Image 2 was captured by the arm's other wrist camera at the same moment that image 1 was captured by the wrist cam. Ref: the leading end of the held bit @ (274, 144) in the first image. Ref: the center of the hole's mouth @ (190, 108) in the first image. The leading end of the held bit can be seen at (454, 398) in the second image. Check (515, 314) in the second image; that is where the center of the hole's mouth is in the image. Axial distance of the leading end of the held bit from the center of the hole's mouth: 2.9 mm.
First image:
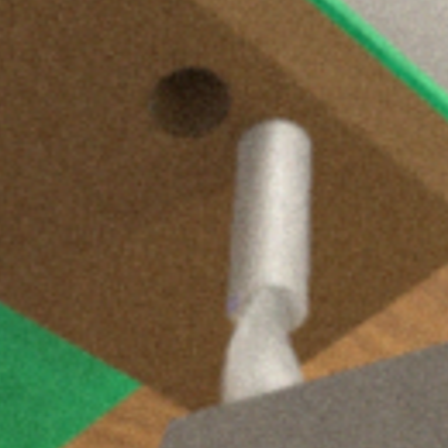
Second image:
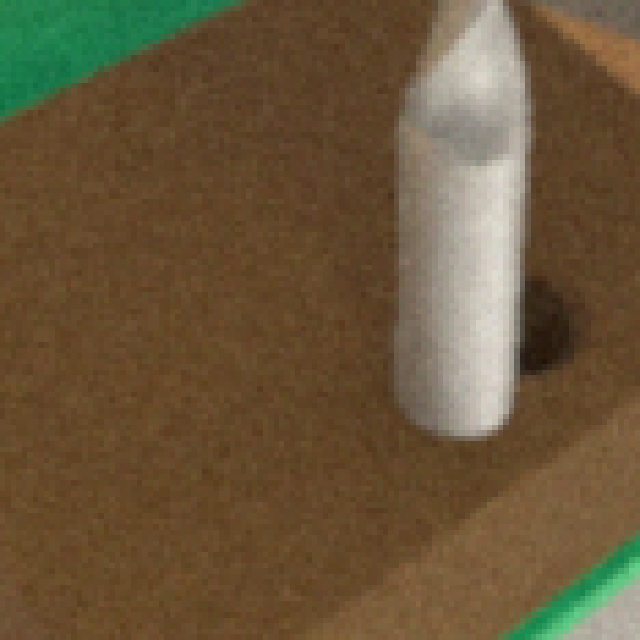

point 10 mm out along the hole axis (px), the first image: (192, 145)
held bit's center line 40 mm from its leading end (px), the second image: (464, 94)
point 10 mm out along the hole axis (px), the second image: (526, 255)
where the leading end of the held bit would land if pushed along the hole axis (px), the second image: (451, 415)
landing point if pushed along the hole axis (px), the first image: (273, 134)
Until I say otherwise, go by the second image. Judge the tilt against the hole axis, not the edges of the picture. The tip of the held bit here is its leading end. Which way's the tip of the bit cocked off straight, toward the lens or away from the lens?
Toward
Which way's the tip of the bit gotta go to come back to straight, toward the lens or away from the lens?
Away
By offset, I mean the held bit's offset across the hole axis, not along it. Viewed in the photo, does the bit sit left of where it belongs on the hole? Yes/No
Yes
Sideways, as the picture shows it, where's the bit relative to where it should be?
Too far left
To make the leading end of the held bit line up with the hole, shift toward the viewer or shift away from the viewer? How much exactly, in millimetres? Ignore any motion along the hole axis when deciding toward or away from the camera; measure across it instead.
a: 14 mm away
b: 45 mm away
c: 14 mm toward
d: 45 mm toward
a
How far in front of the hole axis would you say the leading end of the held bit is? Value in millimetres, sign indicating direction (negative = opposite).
14
